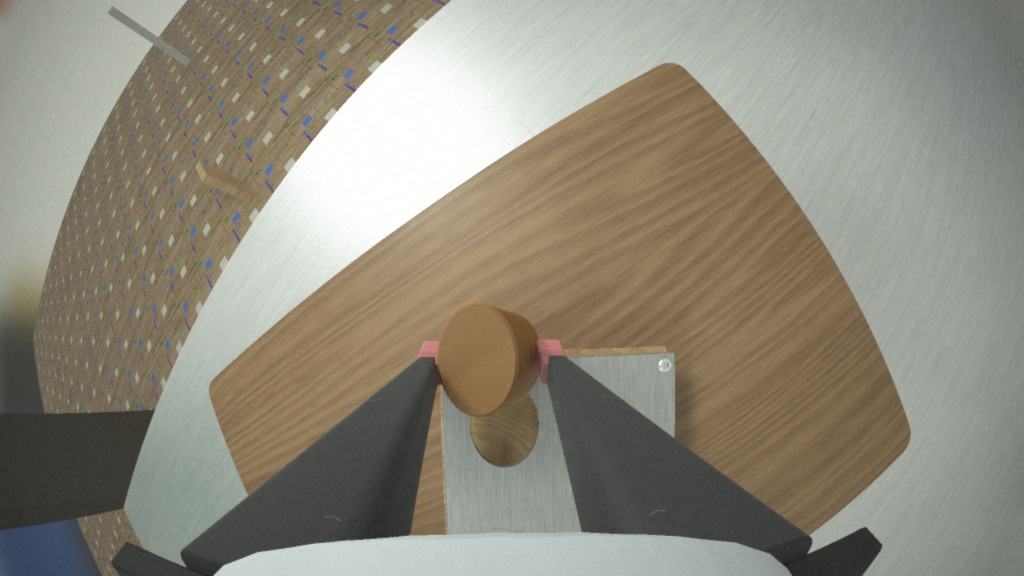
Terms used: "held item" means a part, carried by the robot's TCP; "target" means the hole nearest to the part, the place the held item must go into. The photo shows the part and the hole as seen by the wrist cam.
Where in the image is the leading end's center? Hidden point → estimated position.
(510, 356)
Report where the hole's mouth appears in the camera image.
(504, 424)
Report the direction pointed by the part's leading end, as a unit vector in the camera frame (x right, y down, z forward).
[0.24, 0.13, 0.96]
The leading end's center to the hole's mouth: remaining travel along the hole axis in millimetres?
Can't tell exactly when looking along the axis: probably 0 to 8 mm. A side view would help.
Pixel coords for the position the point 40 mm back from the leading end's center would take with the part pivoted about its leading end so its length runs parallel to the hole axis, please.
(516, 358)
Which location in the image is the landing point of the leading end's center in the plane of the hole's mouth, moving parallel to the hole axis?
(509, 356)
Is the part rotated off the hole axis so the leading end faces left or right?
right
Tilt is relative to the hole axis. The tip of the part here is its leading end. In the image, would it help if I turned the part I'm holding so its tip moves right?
No
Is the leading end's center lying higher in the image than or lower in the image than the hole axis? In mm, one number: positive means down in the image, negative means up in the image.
-27.5
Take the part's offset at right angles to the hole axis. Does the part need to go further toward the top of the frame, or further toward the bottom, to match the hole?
Further toward the bottom
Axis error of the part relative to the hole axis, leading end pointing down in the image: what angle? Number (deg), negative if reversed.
-1
